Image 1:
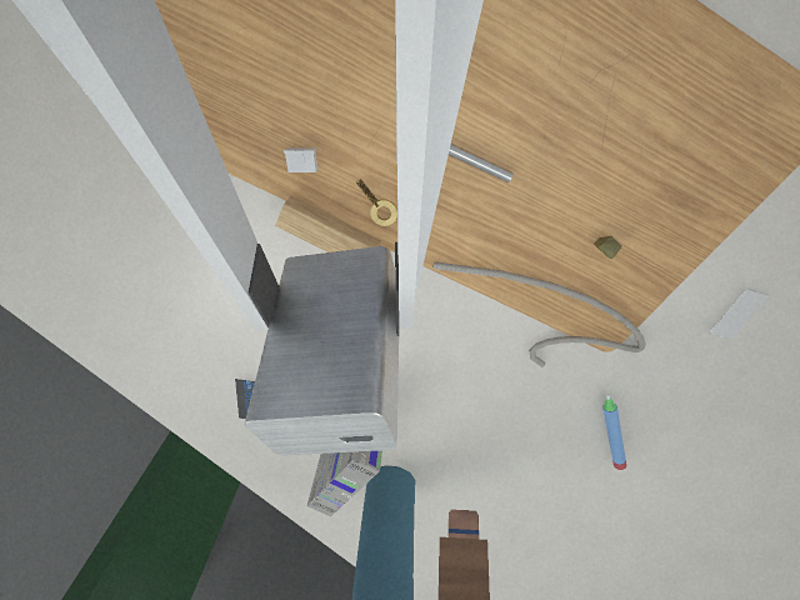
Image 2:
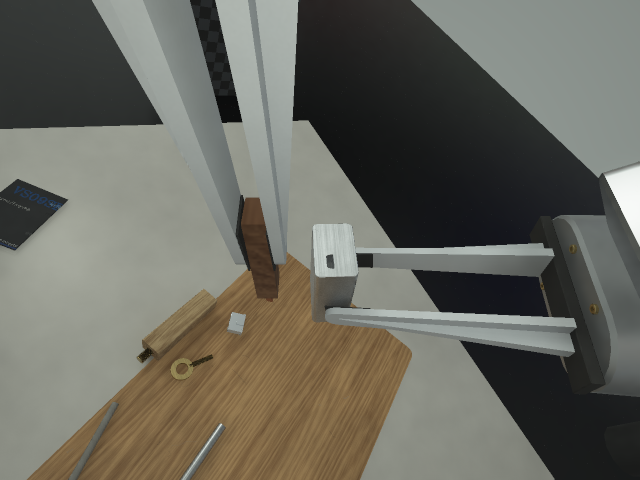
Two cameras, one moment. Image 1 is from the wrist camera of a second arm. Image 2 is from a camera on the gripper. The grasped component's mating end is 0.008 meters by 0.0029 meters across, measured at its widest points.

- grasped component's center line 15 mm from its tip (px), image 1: (464, 575)

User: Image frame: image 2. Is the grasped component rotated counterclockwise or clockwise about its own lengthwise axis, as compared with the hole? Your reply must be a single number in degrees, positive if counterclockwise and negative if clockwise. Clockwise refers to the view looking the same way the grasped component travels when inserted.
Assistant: -2
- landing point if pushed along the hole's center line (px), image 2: (271, 305)
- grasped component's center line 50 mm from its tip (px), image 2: (256, 213)

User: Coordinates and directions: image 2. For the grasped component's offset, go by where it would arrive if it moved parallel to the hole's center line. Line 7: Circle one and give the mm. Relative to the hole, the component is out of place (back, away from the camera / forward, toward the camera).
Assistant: Forward, toward the camera, 24.2 mm

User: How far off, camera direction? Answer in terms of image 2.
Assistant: 24.2 mm too close to the camera.
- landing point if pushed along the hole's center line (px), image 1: (460, 473)
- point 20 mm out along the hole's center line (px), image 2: (333, 237)
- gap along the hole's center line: 10.1 mm
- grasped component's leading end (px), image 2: (270, 295)

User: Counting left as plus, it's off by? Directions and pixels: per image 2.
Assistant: 27.6 mm
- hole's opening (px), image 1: (357, 439)
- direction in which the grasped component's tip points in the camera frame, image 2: [-0.02, 0.65, 0.76]
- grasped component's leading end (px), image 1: (463, 511)

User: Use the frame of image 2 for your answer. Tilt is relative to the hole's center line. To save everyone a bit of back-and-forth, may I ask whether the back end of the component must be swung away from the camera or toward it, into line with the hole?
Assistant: Toward

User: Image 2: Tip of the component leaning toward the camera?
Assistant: Yes
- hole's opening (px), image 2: (330, 261)
